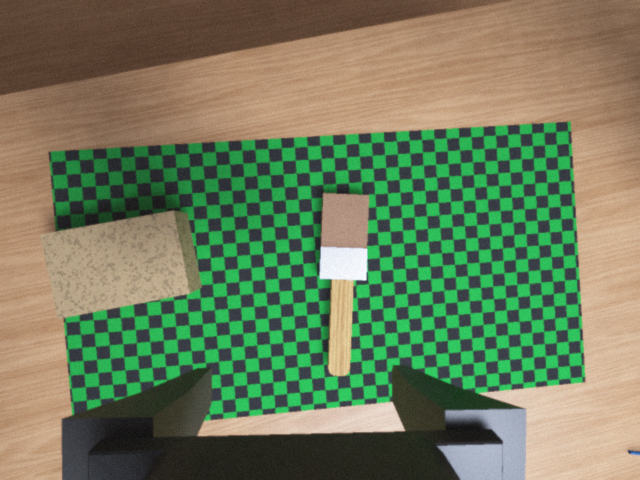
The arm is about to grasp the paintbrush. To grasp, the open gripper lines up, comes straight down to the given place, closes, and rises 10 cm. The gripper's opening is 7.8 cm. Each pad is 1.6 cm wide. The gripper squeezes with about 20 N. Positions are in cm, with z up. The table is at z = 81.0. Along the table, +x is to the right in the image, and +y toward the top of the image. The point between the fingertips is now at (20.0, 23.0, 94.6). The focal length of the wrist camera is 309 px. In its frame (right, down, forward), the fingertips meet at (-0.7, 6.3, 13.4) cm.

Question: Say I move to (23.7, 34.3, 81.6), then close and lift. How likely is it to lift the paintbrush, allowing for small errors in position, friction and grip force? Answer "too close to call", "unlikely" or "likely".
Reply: unlikely

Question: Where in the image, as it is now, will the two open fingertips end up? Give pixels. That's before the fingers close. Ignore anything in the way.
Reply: (301, 176) and (391, 178)

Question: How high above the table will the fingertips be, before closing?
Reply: 0.6 cm

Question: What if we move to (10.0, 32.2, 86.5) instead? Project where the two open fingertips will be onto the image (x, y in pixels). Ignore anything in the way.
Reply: (94, 193) and (213, 195)

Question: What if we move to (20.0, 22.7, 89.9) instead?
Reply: (236, 351) and (369, 350)

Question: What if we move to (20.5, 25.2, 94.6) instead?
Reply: (221, 334) and (401, 333)

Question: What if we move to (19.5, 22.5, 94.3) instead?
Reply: (200, 393) and (377, 390)

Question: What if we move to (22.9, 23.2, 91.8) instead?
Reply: (284, 354) and (430, 352)
